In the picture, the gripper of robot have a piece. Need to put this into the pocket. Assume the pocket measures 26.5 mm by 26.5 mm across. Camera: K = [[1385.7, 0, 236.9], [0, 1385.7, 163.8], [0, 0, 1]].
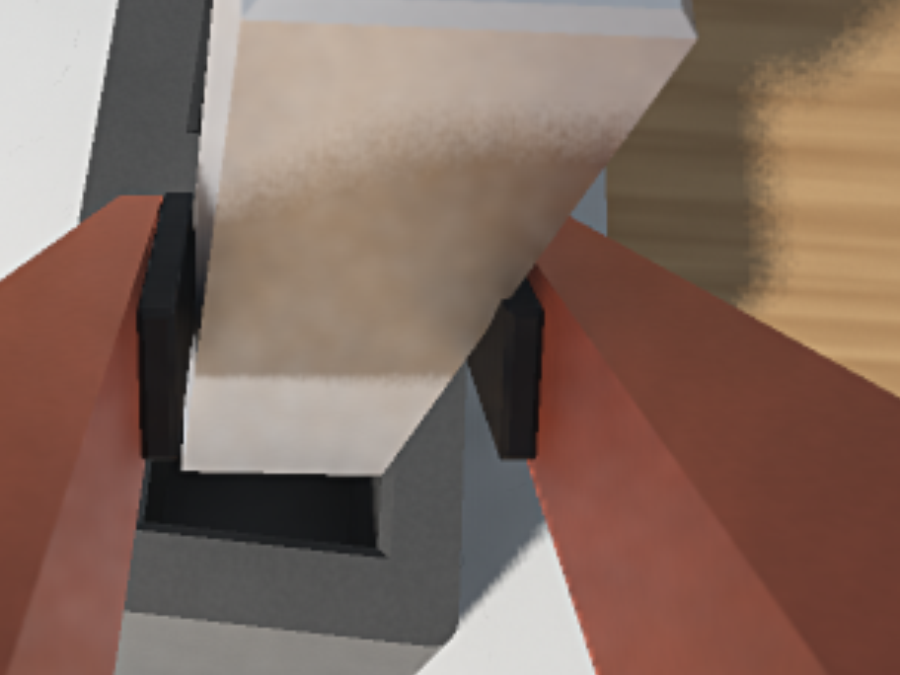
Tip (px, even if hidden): (280, 378)
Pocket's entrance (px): (271, 418)
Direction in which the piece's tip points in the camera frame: [-0.07, 0.42, 0.90]
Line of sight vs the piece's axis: 17 degrees
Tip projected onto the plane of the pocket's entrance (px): (268, 448)
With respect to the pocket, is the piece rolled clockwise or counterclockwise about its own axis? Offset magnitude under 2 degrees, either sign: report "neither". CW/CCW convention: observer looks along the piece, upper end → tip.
Counterclockwise
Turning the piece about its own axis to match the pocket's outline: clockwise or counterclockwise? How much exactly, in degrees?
Clockwise, 6 degrees
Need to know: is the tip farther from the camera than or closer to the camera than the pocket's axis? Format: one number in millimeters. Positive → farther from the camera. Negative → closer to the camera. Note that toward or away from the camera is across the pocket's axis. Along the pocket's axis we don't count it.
-4
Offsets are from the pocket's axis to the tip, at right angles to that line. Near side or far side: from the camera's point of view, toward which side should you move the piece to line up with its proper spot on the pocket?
Far side
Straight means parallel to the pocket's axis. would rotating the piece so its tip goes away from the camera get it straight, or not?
no
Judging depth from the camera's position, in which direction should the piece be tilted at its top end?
Away from the camera's position
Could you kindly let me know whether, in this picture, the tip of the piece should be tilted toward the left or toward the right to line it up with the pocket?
The tip should be tilted toward the right.
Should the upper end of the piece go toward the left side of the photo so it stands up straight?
Yes
